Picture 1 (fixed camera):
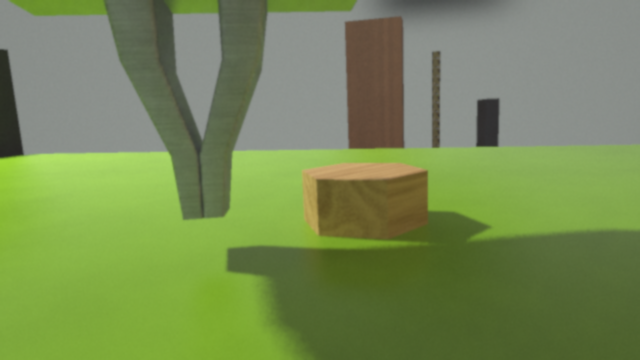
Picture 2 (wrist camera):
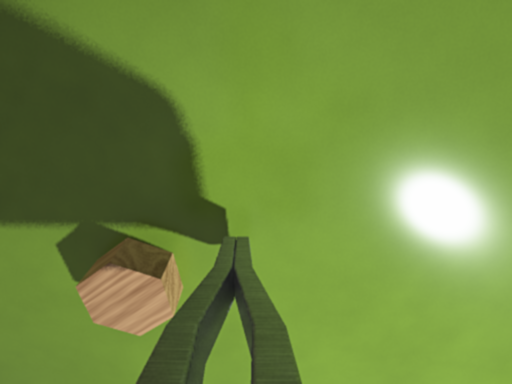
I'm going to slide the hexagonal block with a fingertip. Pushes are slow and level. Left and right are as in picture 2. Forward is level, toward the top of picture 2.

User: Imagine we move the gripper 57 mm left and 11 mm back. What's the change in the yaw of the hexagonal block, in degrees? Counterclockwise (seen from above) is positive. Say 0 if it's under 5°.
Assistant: 26
